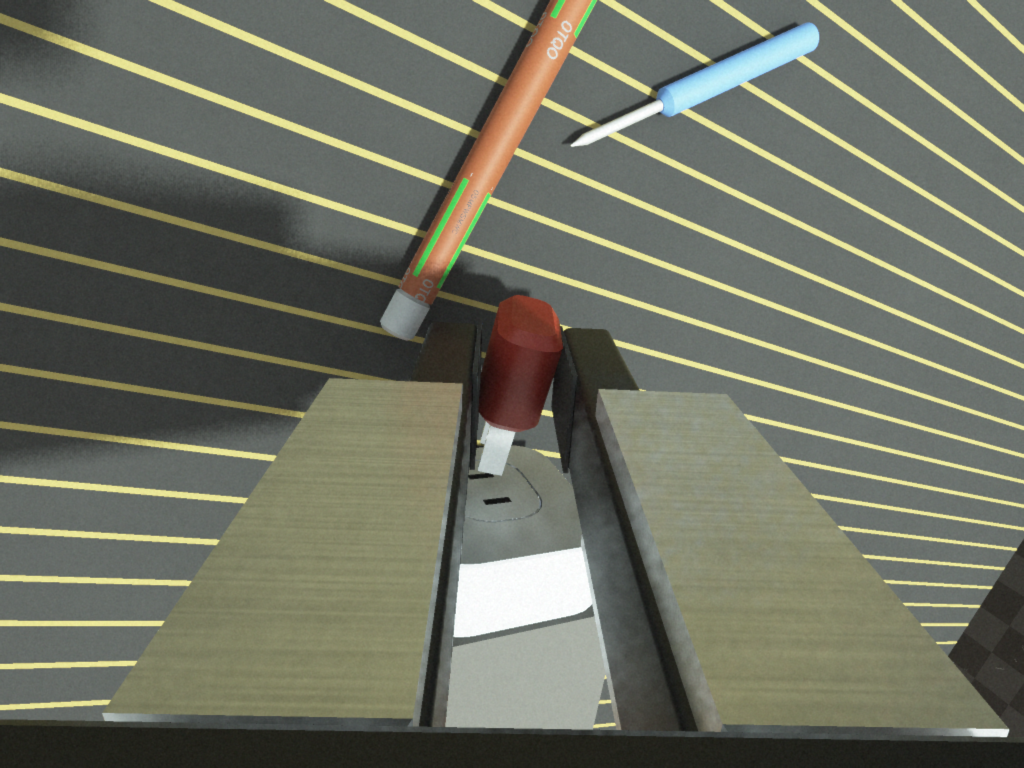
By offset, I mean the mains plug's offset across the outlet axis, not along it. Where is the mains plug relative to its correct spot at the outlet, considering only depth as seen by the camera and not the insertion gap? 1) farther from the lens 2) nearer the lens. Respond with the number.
1
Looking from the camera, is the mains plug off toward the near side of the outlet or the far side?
Far side
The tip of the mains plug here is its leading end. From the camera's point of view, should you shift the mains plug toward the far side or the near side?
The near side
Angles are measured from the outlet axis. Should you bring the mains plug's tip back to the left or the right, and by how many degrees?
The right, 8°
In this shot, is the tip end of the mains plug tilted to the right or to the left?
It's tilted to the left.
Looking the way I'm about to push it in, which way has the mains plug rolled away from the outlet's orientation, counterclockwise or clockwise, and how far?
Clockwise, 21°.
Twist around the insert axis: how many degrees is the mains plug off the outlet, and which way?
21°, clockwise
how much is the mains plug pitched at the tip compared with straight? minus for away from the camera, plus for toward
-6°
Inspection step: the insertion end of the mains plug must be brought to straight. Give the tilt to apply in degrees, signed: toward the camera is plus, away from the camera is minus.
6°
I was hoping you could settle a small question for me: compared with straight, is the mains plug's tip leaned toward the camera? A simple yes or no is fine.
No
